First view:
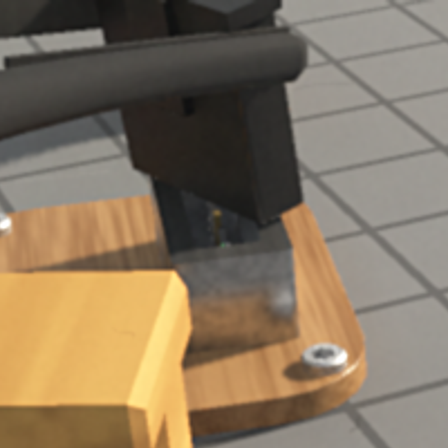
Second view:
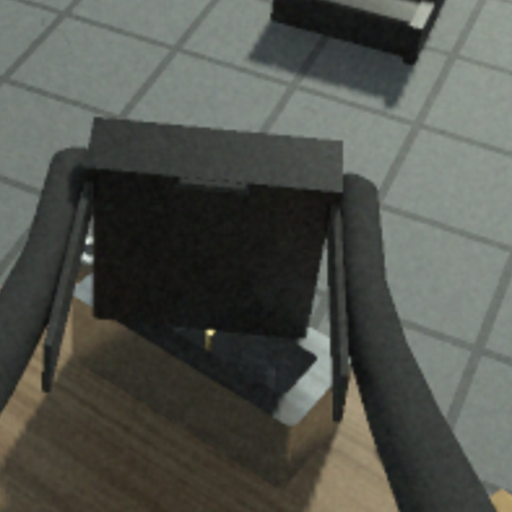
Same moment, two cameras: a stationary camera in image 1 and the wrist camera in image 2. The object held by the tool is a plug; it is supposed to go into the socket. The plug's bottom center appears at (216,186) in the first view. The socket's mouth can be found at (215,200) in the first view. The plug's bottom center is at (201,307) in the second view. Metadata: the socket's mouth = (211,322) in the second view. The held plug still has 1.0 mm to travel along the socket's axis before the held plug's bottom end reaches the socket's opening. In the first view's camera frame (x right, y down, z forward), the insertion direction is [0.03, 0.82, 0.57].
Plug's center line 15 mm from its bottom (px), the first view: (192,62)
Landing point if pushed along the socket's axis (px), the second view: (200,313)
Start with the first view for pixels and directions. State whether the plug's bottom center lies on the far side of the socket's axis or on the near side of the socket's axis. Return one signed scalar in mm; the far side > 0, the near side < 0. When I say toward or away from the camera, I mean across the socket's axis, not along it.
2
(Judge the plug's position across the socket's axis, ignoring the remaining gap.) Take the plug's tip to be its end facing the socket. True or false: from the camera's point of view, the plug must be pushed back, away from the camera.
False
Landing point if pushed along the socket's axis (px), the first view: (217,193)
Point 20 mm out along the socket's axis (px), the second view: (225,190)
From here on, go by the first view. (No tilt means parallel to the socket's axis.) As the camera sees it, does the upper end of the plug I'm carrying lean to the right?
No
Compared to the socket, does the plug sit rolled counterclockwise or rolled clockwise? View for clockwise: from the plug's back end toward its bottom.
Counterclockwise
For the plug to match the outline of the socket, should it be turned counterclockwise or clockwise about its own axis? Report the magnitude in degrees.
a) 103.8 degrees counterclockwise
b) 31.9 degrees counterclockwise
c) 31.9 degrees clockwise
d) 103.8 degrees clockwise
c
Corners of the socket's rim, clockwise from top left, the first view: (172,163), (232,156), (262,241), (196,249)
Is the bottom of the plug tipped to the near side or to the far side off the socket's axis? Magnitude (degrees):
3.0 degrees to the far side
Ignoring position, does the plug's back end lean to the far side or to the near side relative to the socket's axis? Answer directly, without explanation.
Near side
